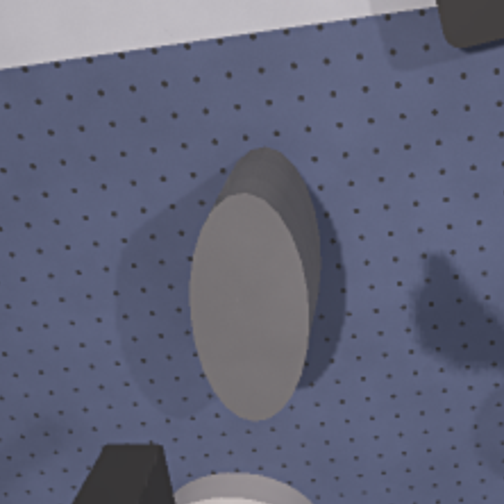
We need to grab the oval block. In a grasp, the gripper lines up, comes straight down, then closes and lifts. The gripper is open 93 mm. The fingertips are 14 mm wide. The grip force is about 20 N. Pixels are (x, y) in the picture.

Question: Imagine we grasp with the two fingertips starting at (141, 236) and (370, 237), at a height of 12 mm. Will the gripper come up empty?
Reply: No.
